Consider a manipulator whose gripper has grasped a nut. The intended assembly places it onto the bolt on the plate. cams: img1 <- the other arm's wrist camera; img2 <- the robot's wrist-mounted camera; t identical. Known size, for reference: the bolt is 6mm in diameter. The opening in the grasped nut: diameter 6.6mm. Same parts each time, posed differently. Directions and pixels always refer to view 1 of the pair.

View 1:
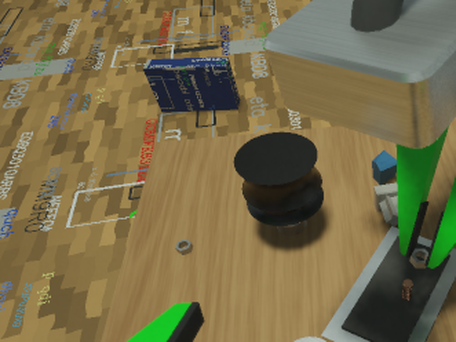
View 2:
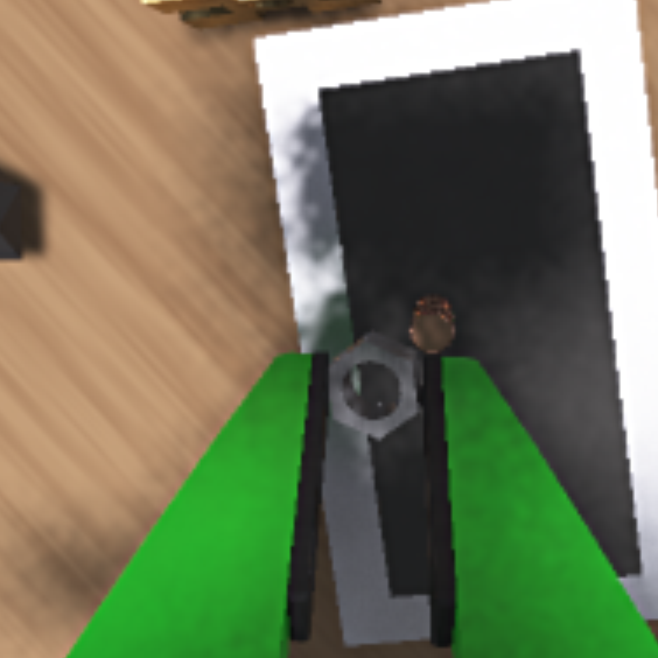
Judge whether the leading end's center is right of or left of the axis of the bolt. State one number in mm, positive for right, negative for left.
+5.3

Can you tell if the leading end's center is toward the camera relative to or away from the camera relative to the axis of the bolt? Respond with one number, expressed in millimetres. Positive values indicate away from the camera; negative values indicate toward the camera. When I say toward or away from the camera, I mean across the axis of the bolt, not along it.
-2.2

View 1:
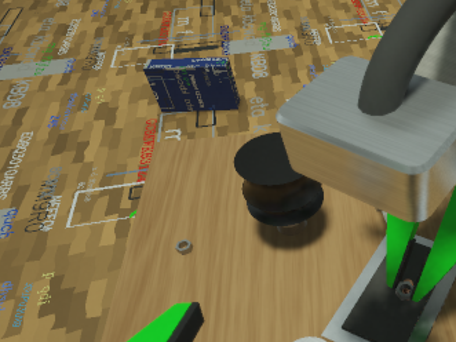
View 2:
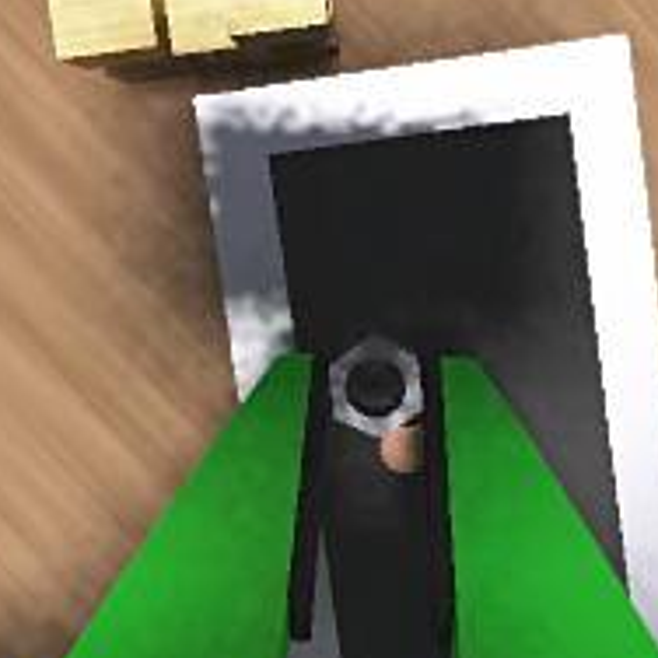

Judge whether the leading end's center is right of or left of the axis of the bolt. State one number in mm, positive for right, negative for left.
-1.2

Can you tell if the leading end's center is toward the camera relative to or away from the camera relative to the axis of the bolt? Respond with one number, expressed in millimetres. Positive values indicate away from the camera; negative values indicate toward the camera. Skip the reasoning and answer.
-9.1

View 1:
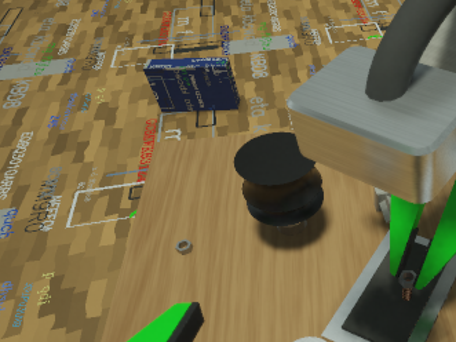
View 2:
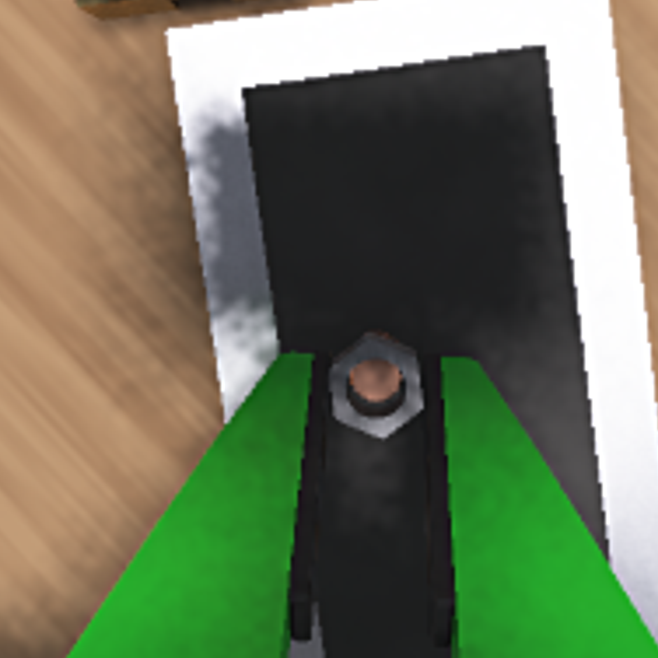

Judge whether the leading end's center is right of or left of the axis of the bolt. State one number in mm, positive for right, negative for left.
0.0

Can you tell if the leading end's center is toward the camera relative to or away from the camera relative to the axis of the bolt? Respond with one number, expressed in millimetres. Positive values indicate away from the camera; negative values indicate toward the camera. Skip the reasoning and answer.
0.0

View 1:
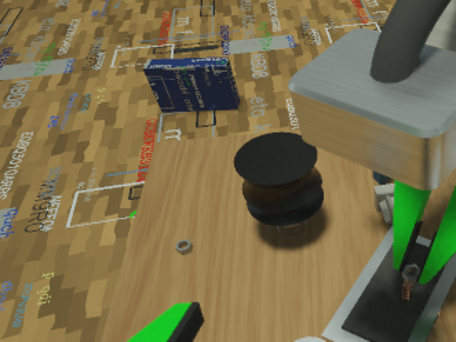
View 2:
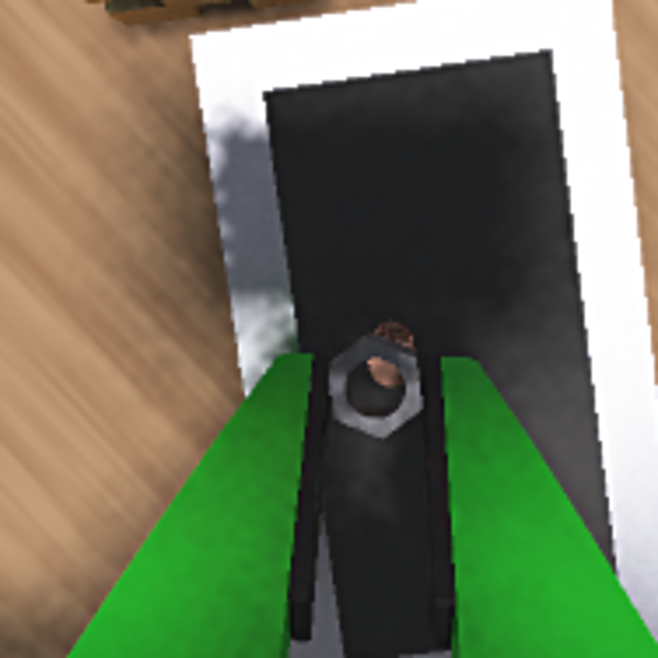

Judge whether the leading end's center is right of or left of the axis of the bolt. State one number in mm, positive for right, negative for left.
+1.7

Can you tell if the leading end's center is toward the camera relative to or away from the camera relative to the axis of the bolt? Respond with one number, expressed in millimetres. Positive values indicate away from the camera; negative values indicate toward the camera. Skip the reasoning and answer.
-0.7

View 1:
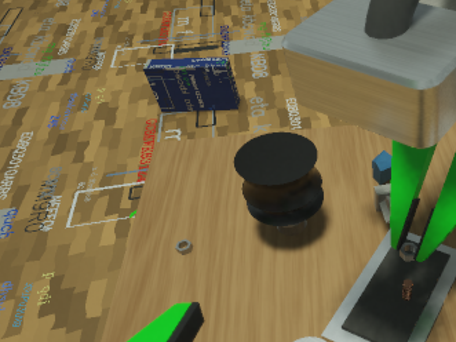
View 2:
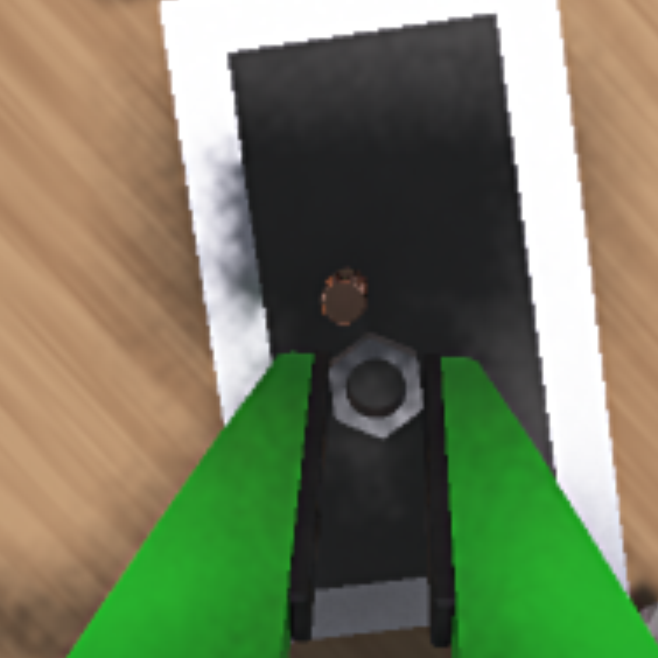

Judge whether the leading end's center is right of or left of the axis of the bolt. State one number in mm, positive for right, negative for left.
-0.8

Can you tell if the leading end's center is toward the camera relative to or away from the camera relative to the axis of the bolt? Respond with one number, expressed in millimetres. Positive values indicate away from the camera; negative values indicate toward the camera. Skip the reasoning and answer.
+7.8

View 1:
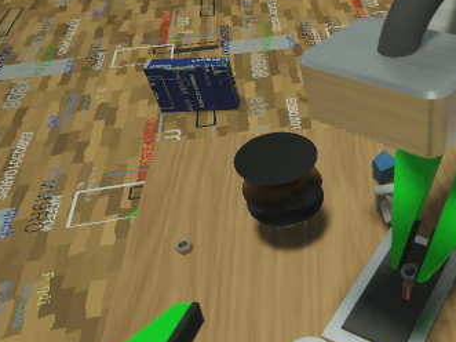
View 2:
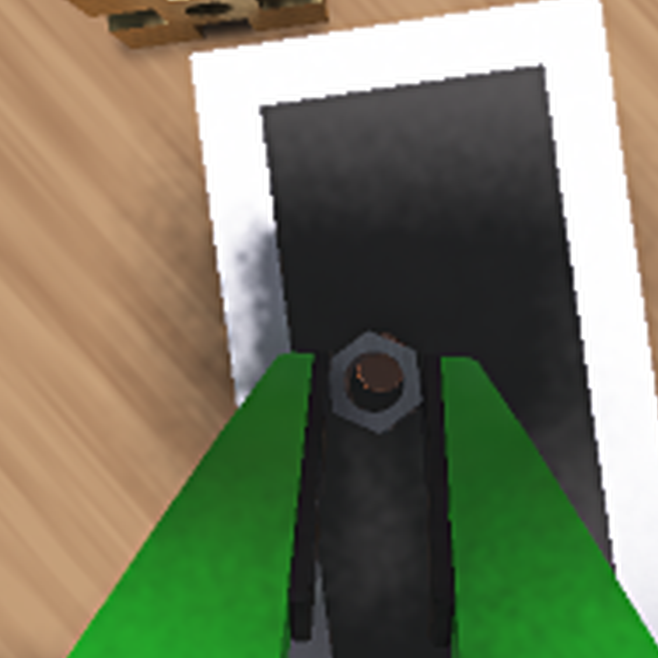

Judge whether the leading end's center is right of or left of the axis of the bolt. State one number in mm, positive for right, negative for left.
+0.6

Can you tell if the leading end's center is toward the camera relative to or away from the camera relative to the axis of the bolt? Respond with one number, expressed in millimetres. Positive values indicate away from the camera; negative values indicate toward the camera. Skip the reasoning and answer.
+1.1
